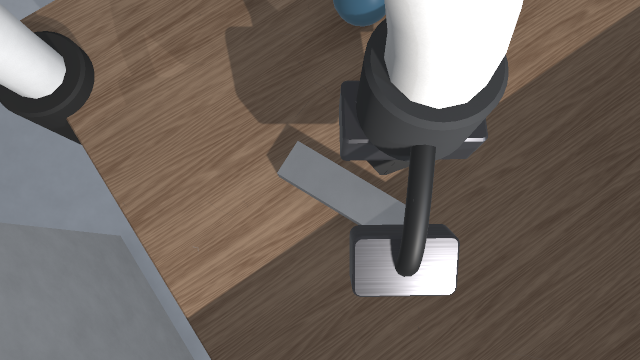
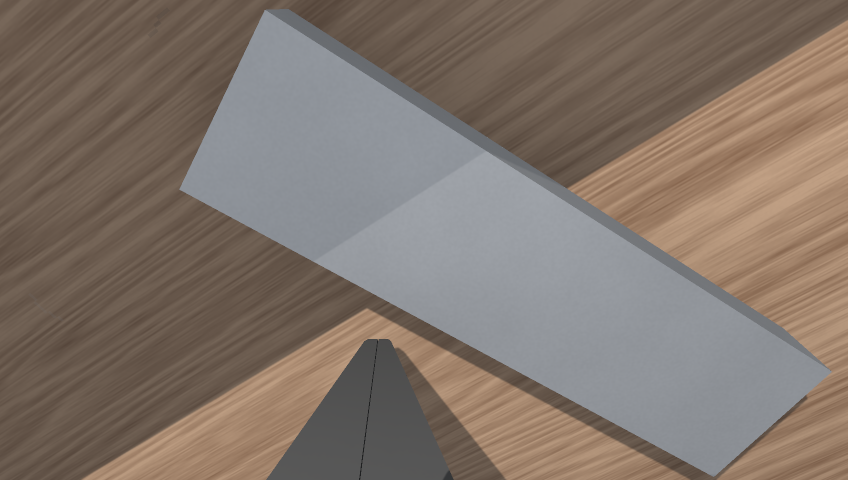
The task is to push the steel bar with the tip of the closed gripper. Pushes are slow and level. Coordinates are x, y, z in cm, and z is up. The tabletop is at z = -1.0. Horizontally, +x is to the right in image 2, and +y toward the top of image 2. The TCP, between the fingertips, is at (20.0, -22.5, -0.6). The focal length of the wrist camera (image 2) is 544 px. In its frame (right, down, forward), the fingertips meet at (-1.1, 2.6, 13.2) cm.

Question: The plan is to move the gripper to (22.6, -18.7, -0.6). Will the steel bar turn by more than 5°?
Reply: Yes

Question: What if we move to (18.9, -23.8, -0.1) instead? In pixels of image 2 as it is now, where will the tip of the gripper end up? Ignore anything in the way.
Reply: (334, 403)
